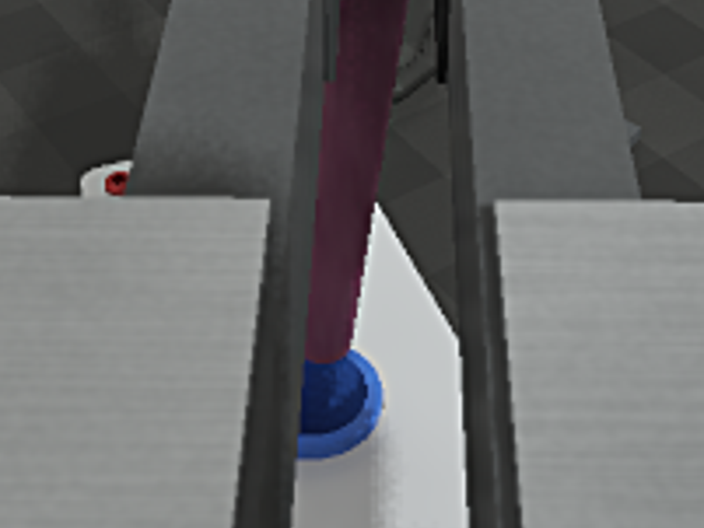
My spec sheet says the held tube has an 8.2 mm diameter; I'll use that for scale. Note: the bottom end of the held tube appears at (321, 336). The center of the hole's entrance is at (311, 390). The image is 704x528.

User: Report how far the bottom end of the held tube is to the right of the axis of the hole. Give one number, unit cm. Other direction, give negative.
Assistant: 0.13
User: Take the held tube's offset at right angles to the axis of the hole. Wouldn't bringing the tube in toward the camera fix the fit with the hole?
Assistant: Yes
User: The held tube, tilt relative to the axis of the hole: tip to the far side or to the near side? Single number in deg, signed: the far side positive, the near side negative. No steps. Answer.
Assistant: 8
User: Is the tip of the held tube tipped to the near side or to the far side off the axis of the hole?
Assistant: Far side
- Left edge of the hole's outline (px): (254, 391)
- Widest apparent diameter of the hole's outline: 113 px
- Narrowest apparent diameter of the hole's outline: 87 px
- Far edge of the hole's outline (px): (311, 348)
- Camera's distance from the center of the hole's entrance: 21.5 cm
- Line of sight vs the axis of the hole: 43 deg
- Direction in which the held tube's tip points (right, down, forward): [-0.12, 0.80, 0.58]
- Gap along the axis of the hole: 0.37 cm
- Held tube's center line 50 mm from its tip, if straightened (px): (325, 22)
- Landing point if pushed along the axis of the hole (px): (321, 357)
